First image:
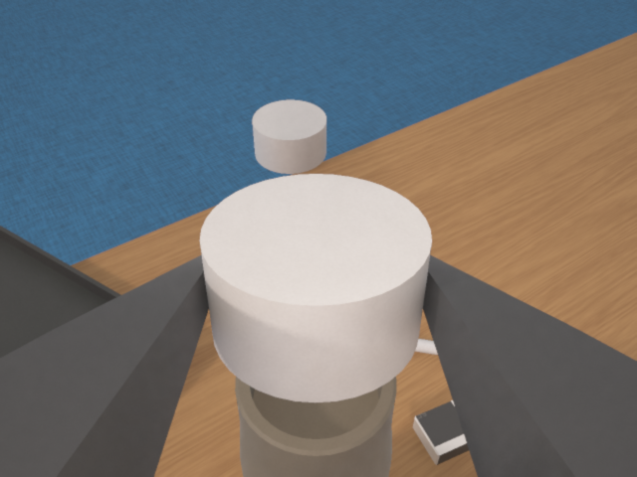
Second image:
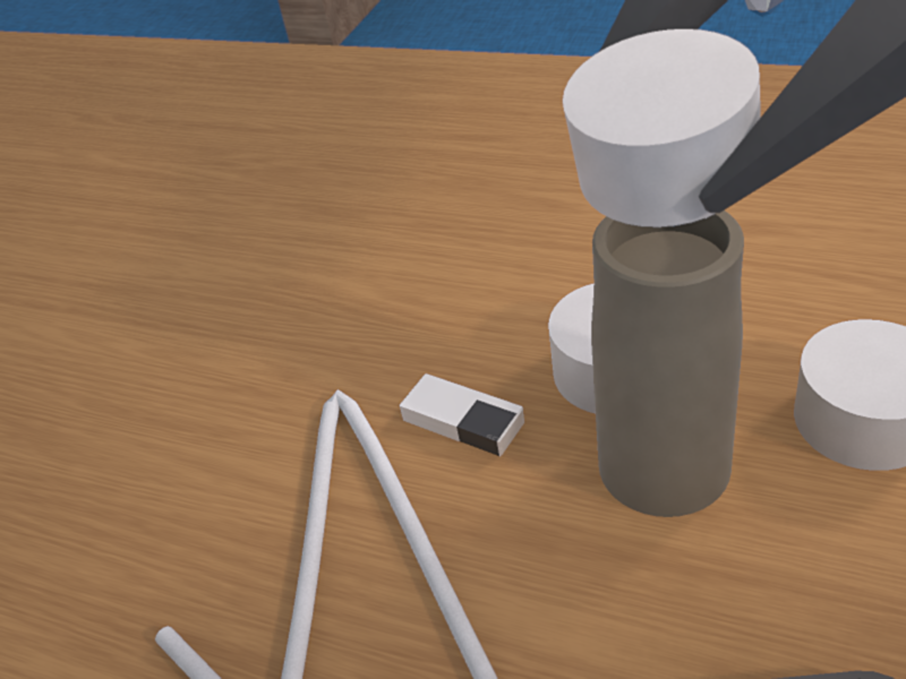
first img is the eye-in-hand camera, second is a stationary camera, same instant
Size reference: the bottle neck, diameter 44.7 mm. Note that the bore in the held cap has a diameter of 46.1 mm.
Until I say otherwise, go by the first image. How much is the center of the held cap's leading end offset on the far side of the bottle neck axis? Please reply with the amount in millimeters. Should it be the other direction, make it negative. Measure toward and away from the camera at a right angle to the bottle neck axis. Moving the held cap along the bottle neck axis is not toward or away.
-0.3
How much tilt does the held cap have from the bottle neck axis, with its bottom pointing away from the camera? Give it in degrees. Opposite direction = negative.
-8
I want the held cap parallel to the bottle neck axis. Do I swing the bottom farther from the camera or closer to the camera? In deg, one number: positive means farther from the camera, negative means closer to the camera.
8
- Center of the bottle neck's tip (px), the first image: (315, 377)
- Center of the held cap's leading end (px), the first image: (315, 321)
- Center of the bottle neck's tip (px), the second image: (666, 236)
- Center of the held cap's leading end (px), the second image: (668, 166)
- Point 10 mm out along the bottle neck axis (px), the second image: (667, 209)
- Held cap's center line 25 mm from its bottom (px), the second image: (659, 92)
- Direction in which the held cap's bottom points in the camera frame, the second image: [0.26, 0.65, 0.71]
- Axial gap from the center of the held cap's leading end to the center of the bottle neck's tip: 24.9 mm
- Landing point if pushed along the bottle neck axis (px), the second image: (667, 236)
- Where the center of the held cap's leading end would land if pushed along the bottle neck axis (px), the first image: (315, 378)
